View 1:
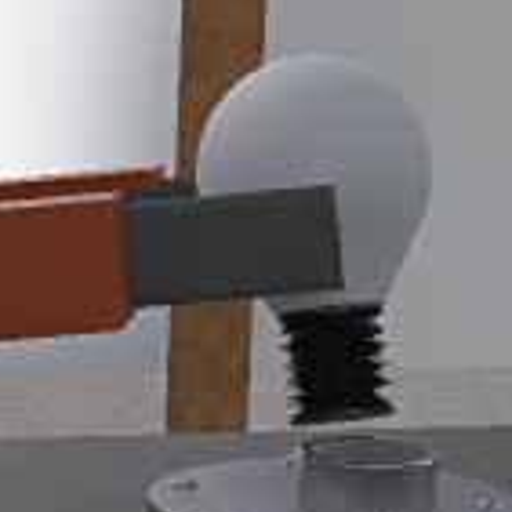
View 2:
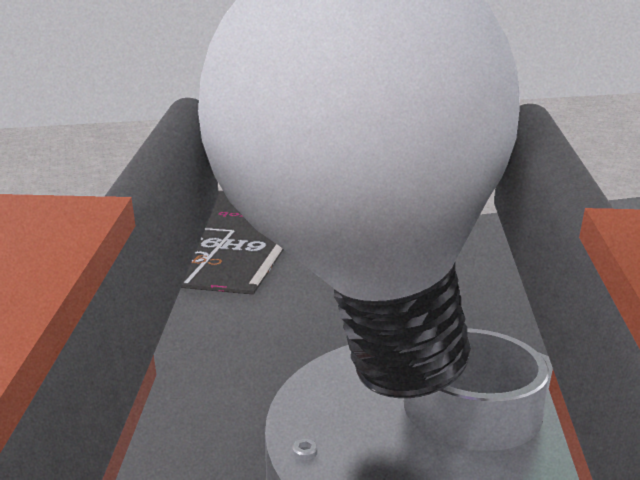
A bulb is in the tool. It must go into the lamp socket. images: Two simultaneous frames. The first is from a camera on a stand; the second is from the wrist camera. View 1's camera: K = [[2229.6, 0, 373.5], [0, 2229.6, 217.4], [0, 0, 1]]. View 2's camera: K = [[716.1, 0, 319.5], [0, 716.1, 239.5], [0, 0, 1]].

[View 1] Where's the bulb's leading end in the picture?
(342, 420)

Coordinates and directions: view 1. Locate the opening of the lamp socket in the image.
(369, 450)

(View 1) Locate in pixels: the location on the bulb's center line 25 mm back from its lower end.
(330, 314)

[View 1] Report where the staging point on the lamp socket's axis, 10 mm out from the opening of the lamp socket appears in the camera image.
(371, 407)

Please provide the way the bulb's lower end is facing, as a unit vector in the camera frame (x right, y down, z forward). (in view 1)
[0.12, 0.99, -0.13]

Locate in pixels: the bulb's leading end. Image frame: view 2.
(412, 360)

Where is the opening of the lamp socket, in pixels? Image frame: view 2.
(476, 360)

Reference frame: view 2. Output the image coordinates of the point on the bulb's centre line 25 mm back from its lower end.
(391, 265)

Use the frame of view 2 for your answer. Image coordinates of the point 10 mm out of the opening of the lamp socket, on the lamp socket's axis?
(480, 321)

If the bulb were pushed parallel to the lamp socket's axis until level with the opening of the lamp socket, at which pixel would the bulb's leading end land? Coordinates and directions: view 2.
(411, 374)

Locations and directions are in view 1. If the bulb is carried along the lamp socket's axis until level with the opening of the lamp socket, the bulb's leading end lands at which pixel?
(341, 435)

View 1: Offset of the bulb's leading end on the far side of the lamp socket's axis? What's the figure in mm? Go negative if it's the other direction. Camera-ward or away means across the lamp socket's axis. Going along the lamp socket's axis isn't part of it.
15.5

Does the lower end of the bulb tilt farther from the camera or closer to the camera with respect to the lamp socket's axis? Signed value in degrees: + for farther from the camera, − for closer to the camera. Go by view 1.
-13.6

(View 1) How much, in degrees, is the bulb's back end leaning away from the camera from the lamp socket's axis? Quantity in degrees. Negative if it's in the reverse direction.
13.6

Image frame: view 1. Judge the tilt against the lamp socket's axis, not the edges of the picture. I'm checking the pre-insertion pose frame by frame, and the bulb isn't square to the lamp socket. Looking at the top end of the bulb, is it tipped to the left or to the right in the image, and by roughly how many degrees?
To the left, about 9.4°

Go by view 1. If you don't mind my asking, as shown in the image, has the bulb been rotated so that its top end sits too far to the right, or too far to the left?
Its top end sits 9.4° too far to the left.

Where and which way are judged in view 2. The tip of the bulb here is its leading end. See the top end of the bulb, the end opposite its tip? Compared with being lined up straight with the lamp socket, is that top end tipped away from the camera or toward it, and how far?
Toward the camera, 11.8 degrees.
